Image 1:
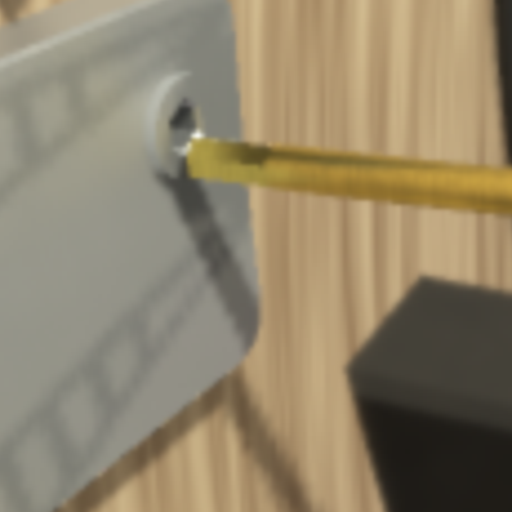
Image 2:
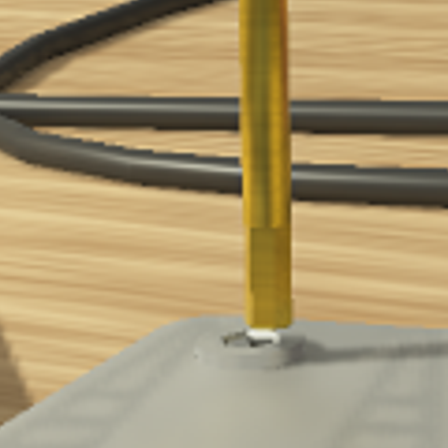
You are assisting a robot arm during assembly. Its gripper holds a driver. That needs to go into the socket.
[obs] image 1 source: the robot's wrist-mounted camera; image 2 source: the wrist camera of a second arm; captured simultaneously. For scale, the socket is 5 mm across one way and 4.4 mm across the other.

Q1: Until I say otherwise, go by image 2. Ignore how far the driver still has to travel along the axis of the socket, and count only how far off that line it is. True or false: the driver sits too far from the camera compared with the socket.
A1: False
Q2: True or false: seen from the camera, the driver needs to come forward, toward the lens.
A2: False
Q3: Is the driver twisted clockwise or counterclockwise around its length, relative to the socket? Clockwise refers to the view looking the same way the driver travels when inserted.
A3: Counterclockwise
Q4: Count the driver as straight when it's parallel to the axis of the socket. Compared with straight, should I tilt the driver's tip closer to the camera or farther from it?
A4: Farther from the camera.
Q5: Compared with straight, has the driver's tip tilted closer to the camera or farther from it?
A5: Closer to the camera.
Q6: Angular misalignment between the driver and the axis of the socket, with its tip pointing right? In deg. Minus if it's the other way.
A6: -3
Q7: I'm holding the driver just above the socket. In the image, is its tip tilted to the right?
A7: No
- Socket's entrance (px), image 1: (186, 127)
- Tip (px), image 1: (195, 156)
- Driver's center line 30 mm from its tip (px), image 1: (449, 185)
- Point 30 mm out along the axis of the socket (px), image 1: (421, 173)
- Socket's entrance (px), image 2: (250, 338)
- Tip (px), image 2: (268, 326)
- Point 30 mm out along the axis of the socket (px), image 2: (229, 36)
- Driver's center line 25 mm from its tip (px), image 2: (264, 68)
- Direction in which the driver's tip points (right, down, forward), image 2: [0.04, 0.99, 0.16]
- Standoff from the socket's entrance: 2 mm
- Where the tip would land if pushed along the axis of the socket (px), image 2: (270, 343)
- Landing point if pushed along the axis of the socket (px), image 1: (183, 154)
